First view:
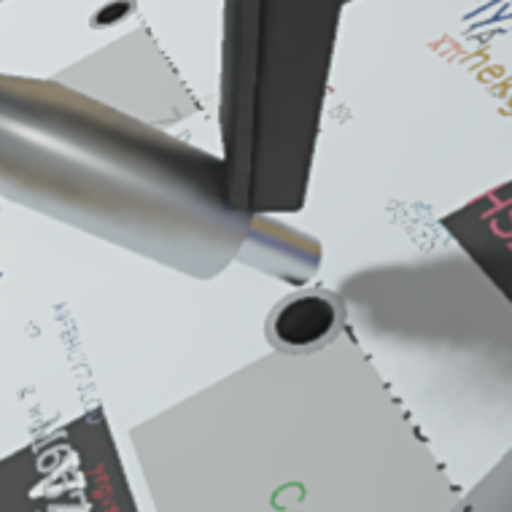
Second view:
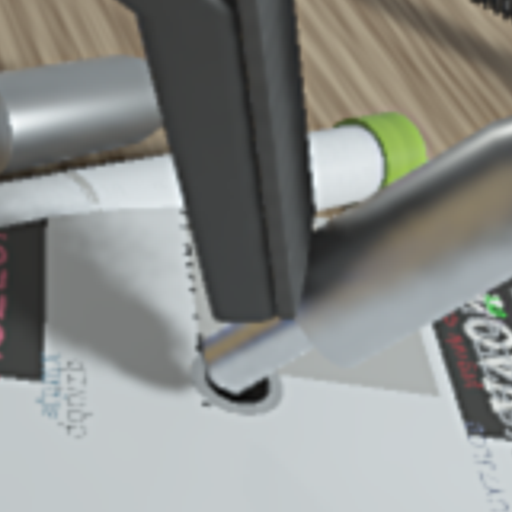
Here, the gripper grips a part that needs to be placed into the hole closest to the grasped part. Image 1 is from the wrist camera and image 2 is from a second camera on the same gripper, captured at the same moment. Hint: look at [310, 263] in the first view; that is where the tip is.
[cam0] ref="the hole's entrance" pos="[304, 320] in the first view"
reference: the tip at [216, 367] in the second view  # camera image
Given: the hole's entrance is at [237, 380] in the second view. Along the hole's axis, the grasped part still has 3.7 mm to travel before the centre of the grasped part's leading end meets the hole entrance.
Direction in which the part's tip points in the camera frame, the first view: [0.85, 0.40, 0.33]
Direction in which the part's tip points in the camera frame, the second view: [-0.83, 0.49, 0.24]
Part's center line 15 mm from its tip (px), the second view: [358, 283]
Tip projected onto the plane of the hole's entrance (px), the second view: [204, 398]
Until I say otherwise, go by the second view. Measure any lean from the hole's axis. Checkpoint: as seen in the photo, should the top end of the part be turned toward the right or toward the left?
left
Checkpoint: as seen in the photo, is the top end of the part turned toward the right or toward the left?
right
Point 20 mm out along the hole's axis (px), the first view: [231, 177]
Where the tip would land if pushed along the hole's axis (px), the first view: [322, 288]
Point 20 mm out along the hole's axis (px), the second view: [310, 205]
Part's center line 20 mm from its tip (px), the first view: [141, 188]
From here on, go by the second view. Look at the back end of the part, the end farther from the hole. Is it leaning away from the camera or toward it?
Away
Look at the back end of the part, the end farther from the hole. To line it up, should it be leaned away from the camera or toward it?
Toward it
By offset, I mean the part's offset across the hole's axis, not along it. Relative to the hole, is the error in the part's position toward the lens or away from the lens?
Toward the lens
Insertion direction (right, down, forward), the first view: [0.42, 0.74, 0.52]
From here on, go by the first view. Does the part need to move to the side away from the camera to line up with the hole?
No
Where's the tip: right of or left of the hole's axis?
Right
